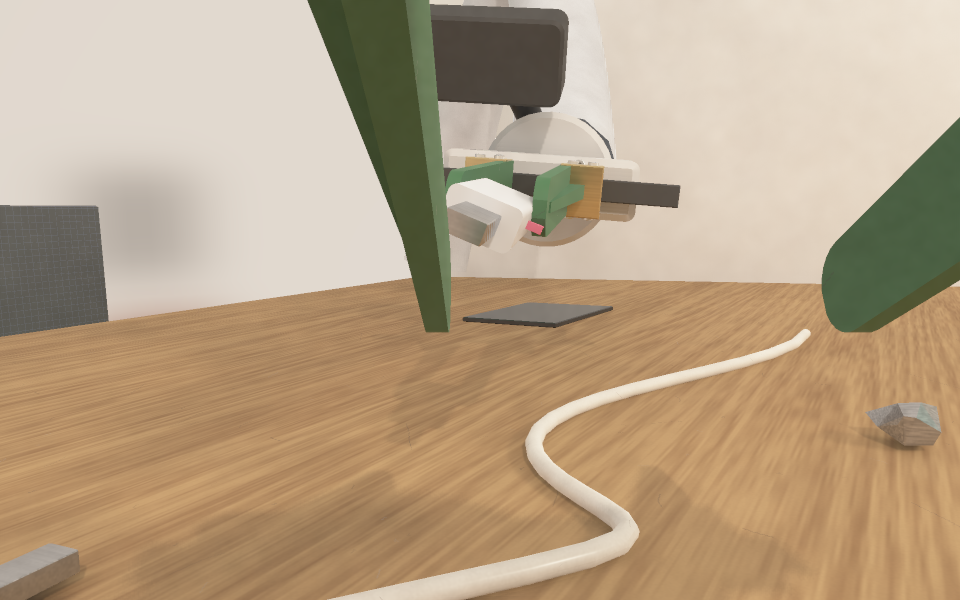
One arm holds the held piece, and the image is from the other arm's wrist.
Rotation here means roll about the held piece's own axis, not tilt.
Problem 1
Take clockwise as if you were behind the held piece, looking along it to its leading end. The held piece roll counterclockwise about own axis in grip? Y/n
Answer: yes
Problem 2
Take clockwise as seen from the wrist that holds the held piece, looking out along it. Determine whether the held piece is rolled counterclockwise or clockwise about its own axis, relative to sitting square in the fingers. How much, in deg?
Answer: counterclockwise, 18°
